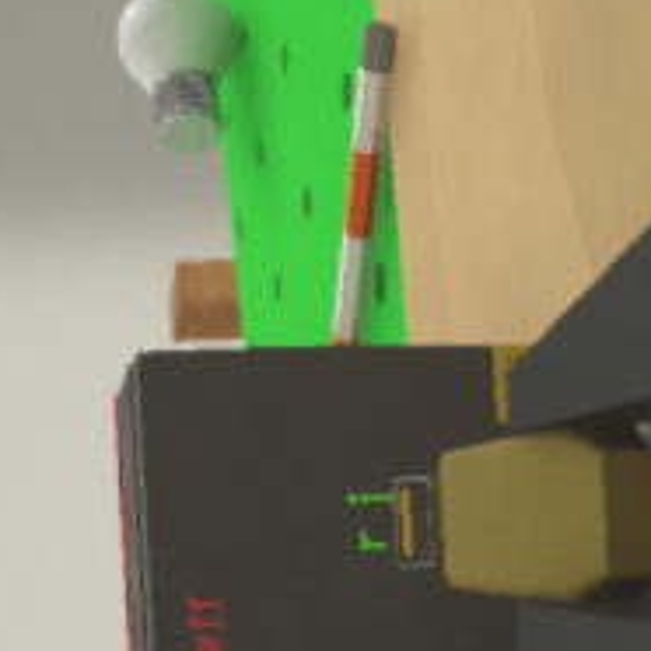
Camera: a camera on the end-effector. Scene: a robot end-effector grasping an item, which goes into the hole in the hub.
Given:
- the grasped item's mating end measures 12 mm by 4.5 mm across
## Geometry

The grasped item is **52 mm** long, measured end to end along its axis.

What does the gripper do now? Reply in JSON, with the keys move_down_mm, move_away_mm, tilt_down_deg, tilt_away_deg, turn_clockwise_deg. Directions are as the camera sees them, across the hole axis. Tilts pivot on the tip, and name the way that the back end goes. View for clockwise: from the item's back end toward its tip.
{"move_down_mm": 0.1, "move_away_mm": 0.0, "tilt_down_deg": 0, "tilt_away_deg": 0, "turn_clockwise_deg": 0}

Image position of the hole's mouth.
[413, 522]

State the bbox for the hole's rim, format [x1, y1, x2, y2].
[395, 479, 431, 565]

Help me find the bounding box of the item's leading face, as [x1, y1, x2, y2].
[427, 474, 463, 565]

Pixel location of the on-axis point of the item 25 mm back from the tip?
[518, 516]

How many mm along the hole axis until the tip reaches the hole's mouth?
14.0 mm

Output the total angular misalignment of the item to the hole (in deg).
0
